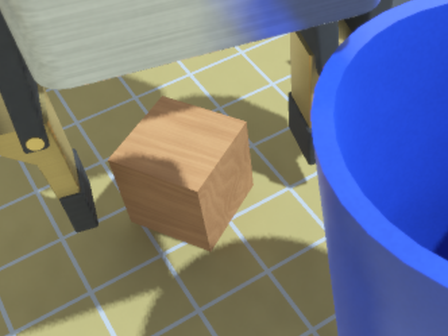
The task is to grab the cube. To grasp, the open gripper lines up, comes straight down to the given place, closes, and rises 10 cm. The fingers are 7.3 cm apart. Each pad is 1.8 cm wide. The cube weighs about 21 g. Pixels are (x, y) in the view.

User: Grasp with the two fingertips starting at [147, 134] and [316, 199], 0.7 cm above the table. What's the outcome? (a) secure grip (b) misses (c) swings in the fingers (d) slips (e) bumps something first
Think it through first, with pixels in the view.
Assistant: Way in: clear.
The fingers overlap it by 2.6 cm from their tips.
Width at the pads: 3.3 cm
Once gripped, the pads press on it head-on.
Weight: about 21 g
Center of mass: [186, 173], 1.4 cm horizontally from the middle of where it's gripped
The pads can hold that.
Answer: a
